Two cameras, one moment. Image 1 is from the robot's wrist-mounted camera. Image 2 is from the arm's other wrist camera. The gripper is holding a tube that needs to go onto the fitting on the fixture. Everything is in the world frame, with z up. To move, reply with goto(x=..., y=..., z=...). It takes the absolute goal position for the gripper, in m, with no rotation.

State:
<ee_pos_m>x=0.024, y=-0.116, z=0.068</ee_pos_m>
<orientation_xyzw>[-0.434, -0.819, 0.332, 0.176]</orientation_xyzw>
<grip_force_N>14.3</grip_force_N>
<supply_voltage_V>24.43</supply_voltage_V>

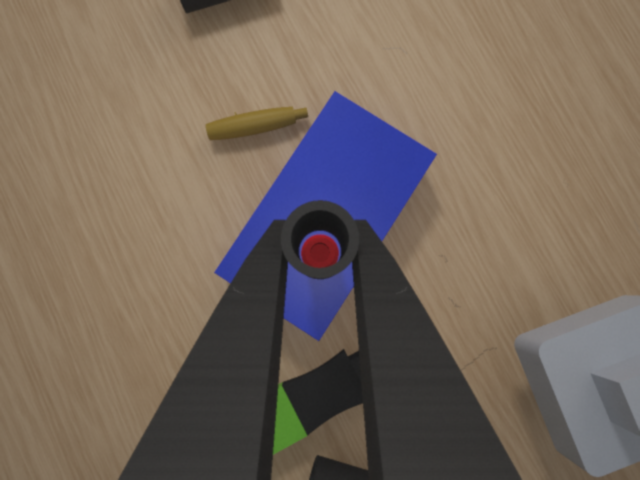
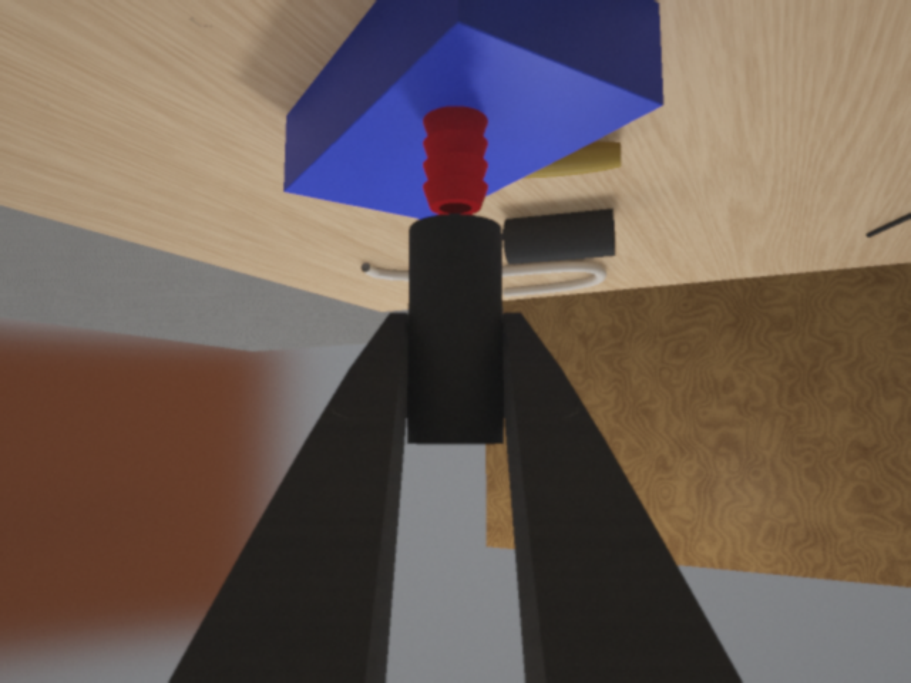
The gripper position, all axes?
x=0.024, y=-0.116, z=0.068

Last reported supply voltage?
24.43 V

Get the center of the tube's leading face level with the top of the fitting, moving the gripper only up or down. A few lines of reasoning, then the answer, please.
Now at x=0.024, y=-0.116, z=0.068
Move by x=0.000, y=0.000, z=-0.004
x: 0.024 + 0.000 = 0.024
y: -0.116 + 0.000 = -0.116
z: 0.068 - 0.004 = 0.064
=> goto(x=0.024, y=-0.116, z=0.064)
